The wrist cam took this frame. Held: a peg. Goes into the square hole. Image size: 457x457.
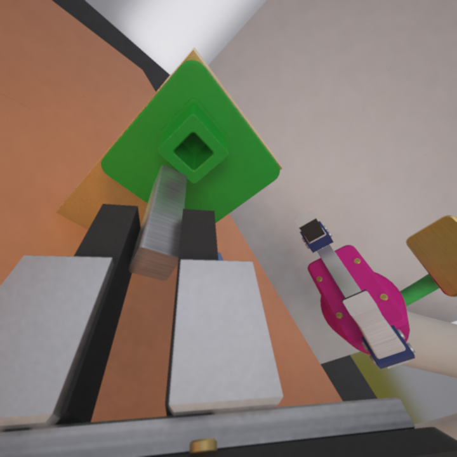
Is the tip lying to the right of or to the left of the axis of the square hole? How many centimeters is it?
1.07 cm left
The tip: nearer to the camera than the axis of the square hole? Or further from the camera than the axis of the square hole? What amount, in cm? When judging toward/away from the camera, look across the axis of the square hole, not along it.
1.96 cm further
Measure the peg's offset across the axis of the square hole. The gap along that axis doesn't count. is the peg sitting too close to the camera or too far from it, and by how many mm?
too far from the camera, 19.6 mm
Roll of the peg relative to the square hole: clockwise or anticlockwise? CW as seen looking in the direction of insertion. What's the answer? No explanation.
anticlockwise
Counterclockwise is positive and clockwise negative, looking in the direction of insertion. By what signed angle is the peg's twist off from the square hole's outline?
+19°
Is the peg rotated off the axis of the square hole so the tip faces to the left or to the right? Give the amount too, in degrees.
0°
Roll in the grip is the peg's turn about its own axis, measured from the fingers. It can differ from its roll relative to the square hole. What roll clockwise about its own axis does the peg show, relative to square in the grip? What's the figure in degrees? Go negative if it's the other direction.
22
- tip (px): (170, 181)
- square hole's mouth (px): (193, 153)
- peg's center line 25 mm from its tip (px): (165, 206)
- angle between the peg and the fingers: 0°
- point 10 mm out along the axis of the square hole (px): (193, 161)
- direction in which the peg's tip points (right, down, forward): [-0.09, -0.66, 0.74]
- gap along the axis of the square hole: 0.02 cm
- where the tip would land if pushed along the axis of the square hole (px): (170, 180)
